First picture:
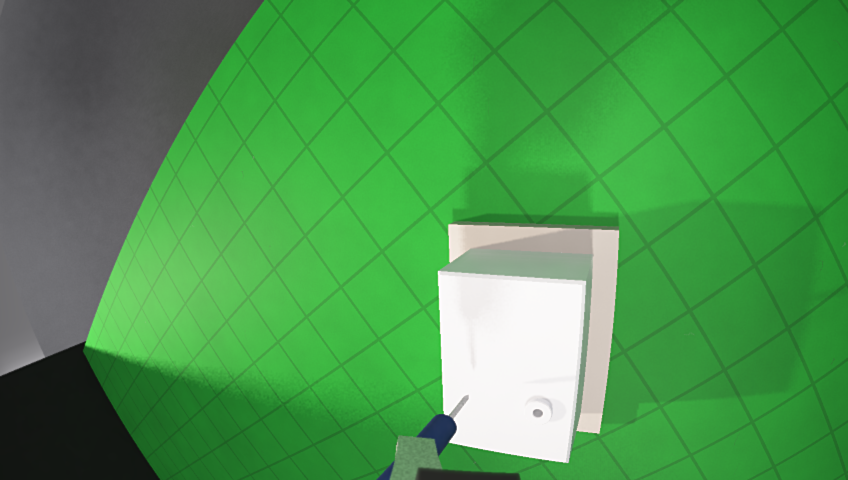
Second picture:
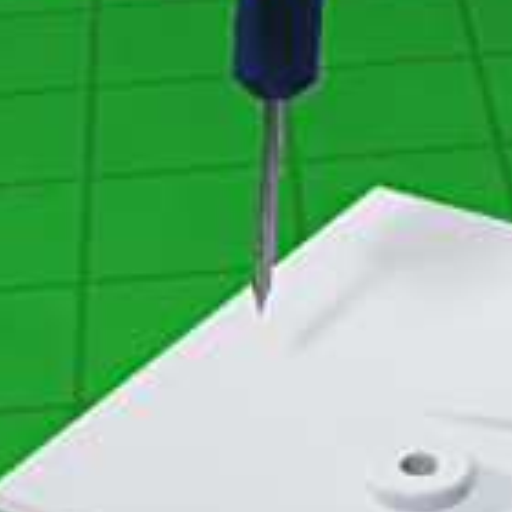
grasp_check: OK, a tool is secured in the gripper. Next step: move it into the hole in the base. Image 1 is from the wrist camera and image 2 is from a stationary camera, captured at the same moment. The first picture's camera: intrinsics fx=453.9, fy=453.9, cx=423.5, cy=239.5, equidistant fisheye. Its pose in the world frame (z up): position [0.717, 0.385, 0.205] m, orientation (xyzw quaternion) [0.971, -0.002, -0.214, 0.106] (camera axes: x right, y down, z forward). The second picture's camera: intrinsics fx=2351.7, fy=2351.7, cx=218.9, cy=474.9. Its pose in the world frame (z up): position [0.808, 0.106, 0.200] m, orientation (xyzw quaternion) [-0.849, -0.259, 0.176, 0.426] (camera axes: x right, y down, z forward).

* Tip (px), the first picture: (468, 394)
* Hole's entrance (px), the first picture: (537, 413)
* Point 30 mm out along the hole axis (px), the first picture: (519, 459)
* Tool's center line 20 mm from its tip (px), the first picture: (452, 415)
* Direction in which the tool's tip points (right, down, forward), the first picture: [0.37, -0.06, 0.93]
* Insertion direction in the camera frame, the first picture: [0.41, -0.21, 0.89]
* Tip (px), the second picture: (259, 313)
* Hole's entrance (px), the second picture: (419, 463)
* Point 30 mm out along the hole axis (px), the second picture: (411, 221)
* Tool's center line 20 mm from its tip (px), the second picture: (269, 151)
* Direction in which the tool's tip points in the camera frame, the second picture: [-0.05, 0.86, 0.50]
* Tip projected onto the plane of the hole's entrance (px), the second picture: (263, 361)
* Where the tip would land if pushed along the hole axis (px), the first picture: (473, 386)
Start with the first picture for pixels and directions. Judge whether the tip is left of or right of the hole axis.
Left
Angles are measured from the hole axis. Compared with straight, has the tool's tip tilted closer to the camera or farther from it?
Farther from the camera.
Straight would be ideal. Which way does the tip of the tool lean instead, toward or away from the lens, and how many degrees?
Away from the lens, 9°
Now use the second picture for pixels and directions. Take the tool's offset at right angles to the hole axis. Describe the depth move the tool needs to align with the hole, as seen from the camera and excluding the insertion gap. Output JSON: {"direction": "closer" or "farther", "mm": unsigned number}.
{"direction": "closer", "mm": 22.6}
